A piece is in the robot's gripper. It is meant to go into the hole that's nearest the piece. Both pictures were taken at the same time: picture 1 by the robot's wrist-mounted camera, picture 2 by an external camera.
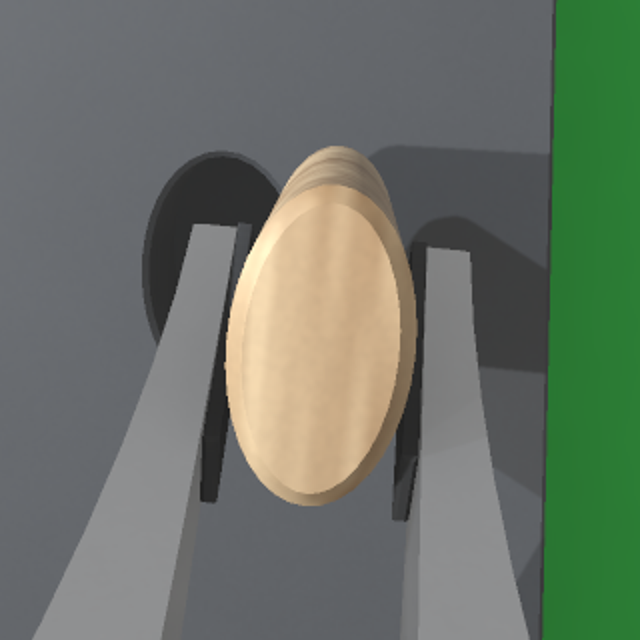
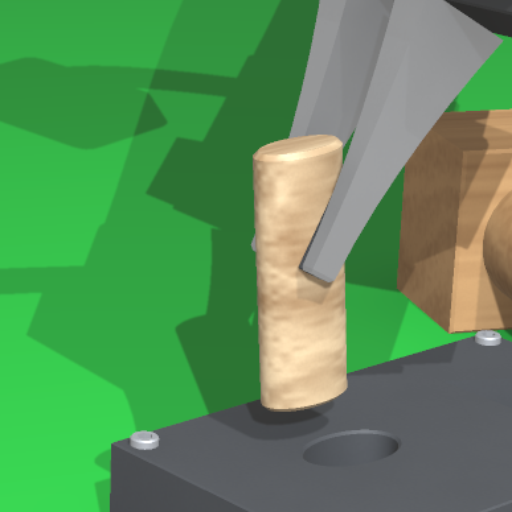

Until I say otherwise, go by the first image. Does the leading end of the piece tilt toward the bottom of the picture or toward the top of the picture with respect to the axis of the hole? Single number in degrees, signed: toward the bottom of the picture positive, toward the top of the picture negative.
3.5

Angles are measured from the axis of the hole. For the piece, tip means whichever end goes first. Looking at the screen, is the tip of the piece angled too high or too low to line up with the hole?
Too low

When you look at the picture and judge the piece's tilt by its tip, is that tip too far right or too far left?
The tip is too far left.

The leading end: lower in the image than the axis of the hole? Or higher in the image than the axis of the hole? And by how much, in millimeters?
3.9 mm higher

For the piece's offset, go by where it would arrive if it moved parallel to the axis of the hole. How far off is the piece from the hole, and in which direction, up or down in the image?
3.9 mm up
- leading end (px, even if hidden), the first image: (330, 256)
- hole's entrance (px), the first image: (223, 276)
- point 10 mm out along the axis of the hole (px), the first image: (212, 294)
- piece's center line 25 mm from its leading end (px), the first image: (327, 285)
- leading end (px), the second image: (304, 398)
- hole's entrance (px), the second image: (351, 447)
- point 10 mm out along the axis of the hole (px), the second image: (353, 408)
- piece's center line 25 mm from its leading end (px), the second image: (301, 298)
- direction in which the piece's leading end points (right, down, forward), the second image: [0.04, 0.92, 0.39]
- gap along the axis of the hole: 9.3 mm
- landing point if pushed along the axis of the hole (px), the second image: (302, 435)
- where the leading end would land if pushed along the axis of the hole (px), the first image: (335, 241)
